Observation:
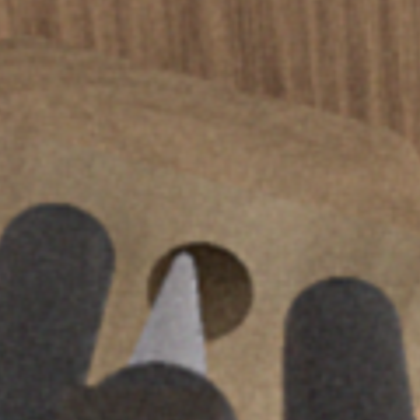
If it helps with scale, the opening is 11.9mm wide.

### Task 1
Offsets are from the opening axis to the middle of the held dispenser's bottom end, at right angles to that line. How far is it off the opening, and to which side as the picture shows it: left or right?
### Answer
2 mm to the left

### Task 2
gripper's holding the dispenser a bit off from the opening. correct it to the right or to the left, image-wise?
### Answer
to the right

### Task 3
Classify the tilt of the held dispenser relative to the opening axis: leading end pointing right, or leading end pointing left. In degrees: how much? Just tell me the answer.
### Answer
0°

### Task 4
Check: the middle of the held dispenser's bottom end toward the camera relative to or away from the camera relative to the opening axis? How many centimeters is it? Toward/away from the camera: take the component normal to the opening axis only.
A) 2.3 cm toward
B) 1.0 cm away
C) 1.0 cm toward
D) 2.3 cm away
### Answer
C

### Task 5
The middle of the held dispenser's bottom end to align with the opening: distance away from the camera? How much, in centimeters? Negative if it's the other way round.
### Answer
1.0

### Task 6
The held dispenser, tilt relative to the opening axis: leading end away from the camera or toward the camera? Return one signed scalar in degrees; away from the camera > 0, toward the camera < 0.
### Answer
0
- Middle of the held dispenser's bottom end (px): (183, 262)
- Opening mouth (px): (200, 292)
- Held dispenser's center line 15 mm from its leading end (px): (175, 319)
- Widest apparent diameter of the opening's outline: 108 px
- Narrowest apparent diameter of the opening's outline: 100 px
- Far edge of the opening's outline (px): (193, 341)
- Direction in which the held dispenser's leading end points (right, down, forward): [0.02, -0.33, 0.94]
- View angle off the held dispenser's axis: 20°
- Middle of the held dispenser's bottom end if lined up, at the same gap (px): (192, 354)
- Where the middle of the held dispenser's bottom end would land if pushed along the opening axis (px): (192, 207)
